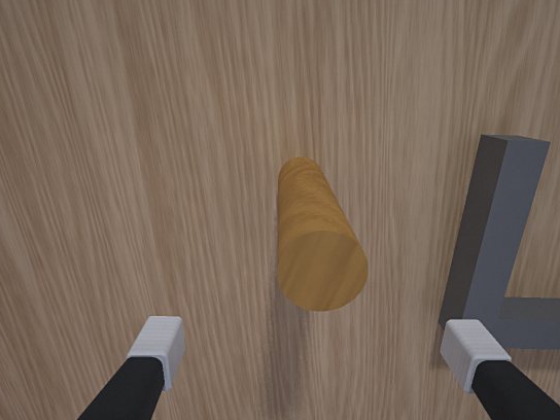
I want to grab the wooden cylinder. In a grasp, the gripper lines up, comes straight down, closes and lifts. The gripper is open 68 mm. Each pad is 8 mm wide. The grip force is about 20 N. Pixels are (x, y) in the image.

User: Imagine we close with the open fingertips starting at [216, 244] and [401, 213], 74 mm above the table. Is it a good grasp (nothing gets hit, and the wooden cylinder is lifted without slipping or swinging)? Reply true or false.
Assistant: true
